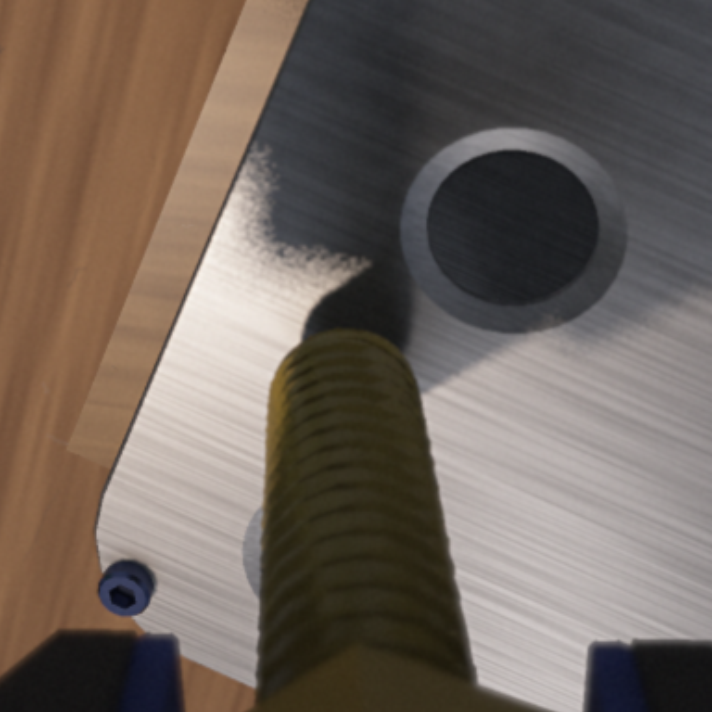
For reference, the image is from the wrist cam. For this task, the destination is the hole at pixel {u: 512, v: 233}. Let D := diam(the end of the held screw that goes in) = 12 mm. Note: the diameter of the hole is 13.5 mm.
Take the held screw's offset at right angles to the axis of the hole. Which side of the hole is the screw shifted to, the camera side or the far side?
The far side, 13.0 mm.

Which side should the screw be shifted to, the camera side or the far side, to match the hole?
The camera side, 13.0 mm.

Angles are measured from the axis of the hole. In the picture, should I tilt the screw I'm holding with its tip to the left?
No

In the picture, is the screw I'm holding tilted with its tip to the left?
Yes

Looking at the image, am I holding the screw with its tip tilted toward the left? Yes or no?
Yes

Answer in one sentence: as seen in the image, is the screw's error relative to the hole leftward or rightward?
Its error is leftward.

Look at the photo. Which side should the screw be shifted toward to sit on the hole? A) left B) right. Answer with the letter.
B

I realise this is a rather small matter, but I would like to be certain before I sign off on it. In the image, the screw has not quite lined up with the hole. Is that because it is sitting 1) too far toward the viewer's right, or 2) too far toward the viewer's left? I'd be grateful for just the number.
2
